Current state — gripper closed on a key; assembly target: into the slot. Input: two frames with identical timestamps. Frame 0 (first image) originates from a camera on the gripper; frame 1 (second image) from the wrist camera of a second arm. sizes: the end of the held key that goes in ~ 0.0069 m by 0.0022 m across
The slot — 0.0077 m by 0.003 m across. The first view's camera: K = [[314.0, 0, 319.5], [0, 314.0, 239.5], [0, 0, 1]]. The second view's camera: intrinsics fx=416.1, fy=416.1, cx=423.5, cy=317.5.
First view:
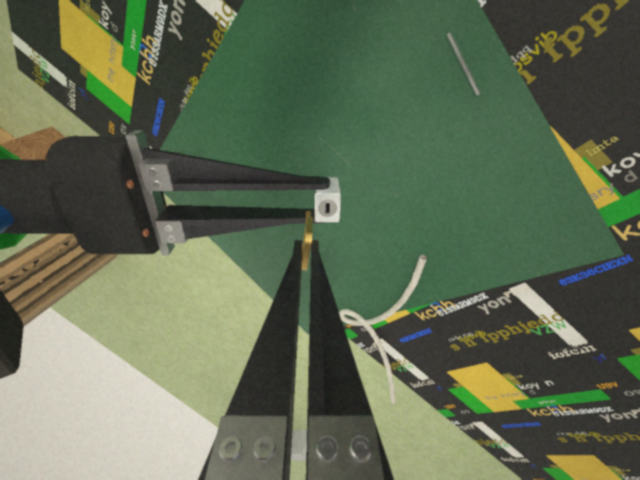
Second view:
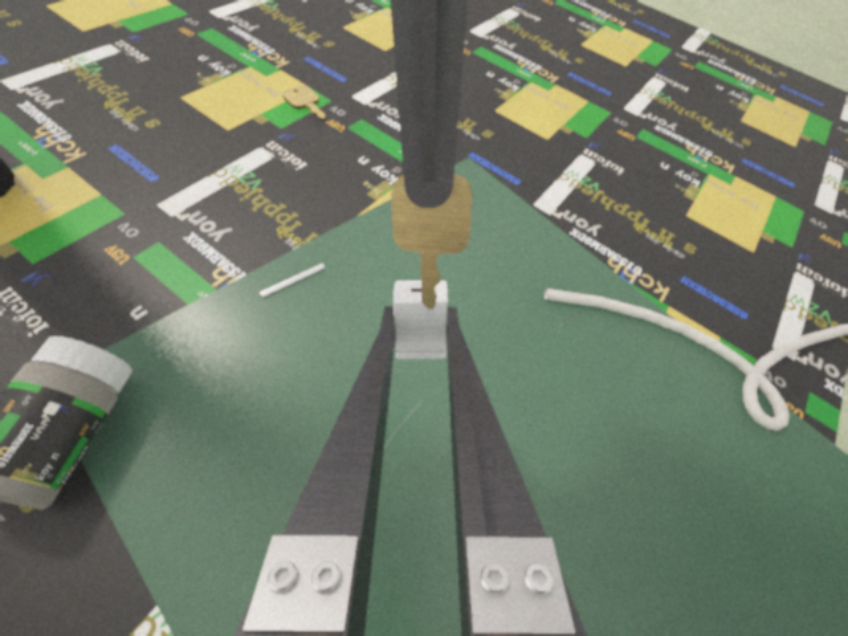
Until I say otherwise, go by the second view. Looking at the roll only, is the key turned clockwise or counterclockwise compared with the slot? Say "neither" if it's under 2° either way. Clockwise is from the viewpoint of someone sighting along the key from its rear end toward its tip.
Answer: Clockwise
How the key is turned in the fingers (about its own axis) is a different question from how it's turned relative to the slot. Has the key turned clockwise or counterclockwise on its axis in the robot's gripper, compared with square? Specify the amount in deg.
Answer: 7° clockwise
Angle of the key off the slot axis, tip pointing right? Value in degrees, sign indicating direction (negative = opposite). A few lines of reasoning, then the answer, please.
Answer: Tip at (431, 307)
30 mm back along its center line: (431, 231)
If it were straight, that would be at (431, 231)
The difference has a component of 0.0 px left
At about 3.06 px/mm, that's 0.0 / 3.06 = 0.0 mm
Its rear end leans asin(0.0 / 30) = 0° that way
Answer: 0
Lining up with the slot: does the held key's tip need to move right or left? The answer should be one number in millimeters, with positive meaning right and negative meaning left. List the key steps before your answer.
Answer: Tip at (431, 307), slot at (420, 290)
Gap along the axis ≈ 0.1 mm
Pushed straight in, it lands at (431, 308)
Its miss has a component of 10.4 px right
Scale that way ≈ 2.63 px/mm
Offset = 10.4 / 2.63 = 4.0 mm
Answer: -4.0
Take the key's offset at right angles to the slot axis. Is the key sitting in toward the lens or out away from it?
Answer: in
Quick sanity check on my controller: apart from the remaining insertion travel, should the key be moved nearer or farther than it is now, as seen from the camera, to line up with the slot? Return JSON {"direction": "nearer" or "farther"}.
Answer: {"direction": "farther"}
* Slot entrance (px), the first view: (327, 208)
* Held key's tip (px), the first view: (308, 213)
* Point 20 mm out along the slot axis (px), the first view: (328, 223)
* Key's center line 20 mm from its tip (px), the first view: (307, 229)
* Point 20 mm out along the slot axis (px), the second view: (420, 243)
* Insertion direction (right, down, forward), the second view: [0.01, 0.82, 0.57]
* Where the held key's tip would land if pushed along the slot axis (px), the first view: (308, 213)
